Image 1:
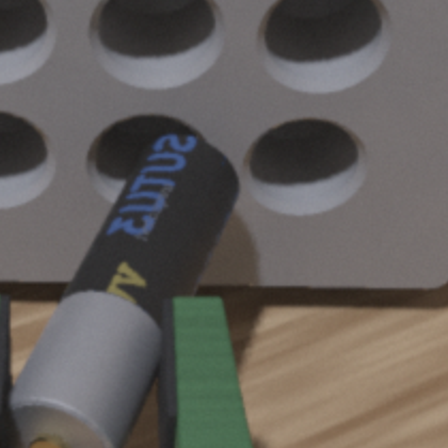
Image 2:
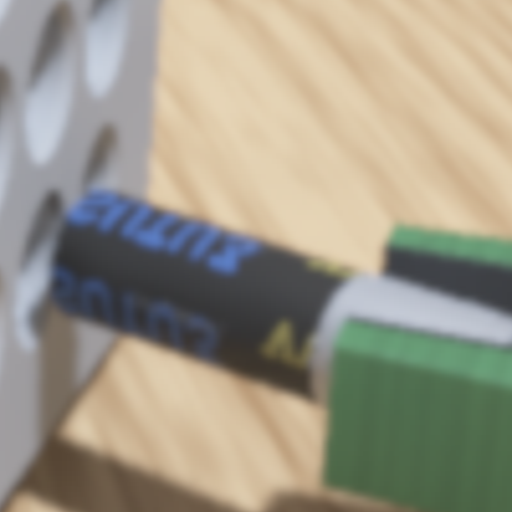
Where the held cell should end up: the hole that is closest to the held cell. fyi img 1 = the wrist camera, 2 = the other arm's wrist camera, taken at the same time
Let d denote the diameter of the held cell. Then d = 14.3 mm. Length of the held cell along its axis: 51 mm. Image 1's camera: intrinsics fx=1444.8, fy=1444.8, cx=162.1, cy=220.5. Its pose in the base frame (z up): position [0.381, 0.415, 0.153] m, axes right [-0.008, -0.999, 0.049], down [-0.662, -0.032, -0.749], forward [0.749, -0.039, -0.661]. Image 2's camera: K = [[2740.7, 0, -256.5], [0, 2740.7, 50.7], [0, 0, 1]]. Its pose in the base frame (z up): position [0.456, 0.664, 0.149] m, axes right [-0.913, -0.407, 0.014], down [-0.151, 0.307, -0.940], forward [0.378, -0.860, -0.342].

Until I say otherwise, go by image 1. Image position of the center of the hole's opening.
(149, 164)
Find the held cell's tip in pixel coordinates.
(189, 177)
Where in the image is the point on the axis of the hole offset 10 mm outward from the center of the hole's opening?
(150, 212)
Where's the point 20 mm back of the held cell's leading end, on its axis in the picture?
(141, 272)
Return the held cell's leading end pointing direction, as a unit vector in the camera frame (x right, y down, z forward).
[0.31, -0.61, 0.73]
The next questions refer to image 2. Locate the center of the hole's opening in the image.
(41, 269)
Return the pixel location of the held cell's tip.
(85, 251)
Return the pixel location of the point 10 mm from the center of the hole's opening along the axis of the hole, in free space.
(133, 286)
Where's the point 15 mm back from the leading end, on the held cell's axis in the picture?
(204, 292)
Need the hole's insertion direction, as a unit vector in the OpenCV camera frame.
[-0.92, -0.15, 0.36]
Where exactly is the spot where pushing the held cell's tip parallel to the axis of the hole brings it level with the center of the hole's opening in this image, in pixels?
(56, 246)
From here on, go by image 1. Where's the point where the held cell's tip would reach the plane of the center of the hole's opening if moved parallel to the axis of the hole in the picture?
(188, 161)
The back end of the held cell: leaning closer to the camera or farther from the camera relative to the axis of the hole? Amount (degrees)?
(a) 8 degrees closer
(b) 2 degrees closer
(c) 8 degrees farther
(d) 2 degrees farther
b
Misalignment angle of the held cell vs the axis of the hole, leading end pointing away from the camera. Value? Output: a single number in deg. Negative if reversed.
+2
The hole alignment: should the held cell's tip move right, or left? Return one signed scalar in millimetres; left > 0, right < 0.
+5
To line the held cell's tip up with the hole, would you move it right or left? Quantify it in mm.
5 mm left
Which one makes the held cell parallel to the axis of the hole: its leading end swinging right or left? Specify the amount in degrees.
19 degrees left
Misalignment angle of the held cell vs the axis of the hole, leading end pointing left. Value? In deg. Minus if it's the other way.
-19
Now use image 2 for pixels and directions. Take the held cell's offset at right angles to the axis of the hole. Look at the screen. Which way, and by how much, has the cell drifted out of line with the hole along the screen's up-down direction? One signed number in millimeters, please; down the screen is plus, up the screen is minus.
-3 mm
